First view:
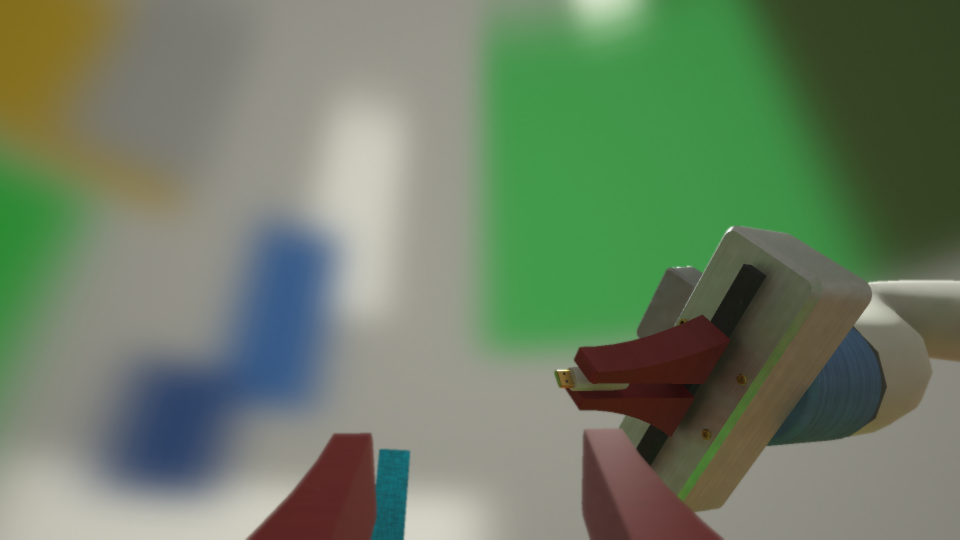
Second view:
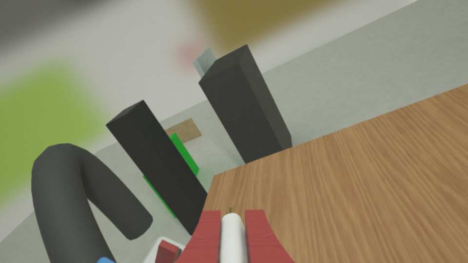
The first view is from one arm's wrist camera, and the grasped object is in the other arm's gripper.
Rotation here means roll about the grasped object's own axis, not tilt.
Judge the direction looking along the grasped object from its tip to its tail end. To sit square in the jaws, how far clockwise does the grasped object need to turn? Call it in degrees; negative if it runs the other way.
-20.5
